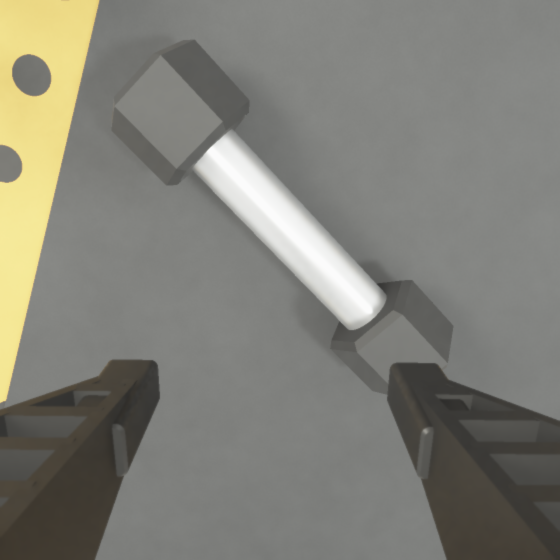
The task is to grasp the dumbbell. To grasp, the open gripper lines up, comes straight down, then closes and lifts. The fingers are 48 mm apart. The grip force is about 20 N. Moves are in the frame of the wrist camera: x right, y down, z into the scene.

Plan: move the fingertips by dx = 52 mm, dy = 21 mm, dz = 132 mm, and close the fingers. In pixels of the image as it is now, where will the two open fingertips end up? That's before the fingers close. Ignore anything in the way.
(336, 367) and (435, 368)

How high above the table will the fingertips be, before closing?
22 mm

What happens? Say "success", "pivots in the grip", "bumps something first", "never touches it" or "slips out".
slips out
